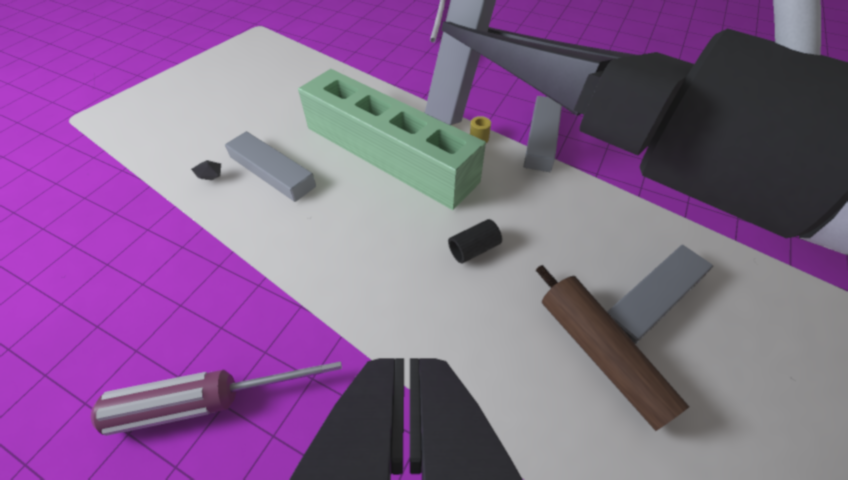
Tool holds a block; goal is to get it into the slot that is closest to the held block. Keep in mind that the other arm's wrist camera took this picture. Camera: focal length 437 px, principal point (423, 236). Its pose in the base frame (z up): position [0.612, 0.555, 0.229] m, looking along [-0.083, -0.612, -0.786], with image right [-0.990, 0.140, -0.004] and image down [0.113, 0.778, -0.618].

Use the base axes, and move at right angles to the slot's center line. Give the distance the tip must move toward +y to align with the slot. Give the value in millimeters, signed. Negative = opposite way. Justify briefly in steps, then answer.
Move to the right ≈ 2.6 mm, along [-0.98, 0.19, 0.00]
Move away from the viewer ≈ -0.1 mm, along [-0.19, -0.98, 0.00]
y: 2.6 × 0.19 + -0.1 × -0.98 = 0.6 mm
Answer: 0.6
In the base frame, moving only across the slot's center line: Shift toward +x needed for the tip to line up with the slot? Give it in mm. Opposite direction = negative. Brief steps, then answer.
Move to the right ≈ 2.6 mm, along [-0.98, 0.19, 0.00]
Move away from the viewer ≈ -0.1 mm, along [-0.19, -0.98, 0.00]
x: 2.6 × -0.98 + -0.1 × -0.19 = -2.5 mm
Answer: -2.5
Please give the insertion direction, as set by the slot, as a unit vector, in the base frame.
[0.00, 0.00, -1.00]
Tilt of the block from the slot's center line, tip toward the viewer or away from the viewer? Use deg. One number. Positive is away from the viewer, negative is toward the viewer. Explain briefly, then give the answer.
If it were straight, the block would be seen about 53° from end-on
It's seen about 72° from end-on
Its rear end leans 72 - 53 = 19° away from the viewer, so its tip points toward the viewer
Answer: -19
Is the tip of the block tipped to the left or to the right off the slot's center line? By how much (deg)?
12 degrees left
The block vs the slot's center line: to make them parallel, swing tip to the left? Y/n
no
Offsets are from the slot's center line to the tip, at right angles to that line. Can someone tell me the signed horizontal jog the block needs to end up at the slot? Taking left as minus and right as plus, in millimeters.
+2.6 mm
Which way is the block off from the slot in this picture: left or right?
left
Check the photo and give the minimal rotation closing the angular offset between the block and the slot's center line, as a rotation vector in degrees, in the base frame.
[-15, 16, 0]
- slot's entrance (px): (445, 141)
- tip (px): (442, 118)
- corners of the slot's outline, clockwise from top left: (424, 140), (439, 128), (467, 141), (452, 155)
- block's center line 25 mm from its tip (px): (453, 78)
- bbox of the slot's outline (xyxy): [424, 128, 467, 155]
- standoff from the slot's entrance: 18.4 mm
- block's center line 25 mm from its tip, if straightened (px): (444, 83)
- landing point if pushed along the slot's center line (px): (441, 141)
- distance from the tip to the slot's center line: 2.6 mm
